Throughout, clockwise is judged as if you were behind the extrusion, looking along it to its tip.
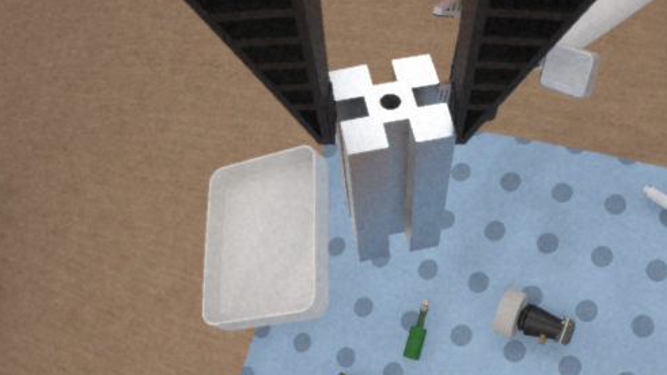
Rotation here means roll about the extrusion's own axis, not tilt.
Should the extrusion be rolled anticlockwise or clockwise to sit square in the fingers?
Clockwise
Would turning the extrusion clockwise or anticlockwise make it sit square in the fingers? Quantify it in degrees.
13° clockwise
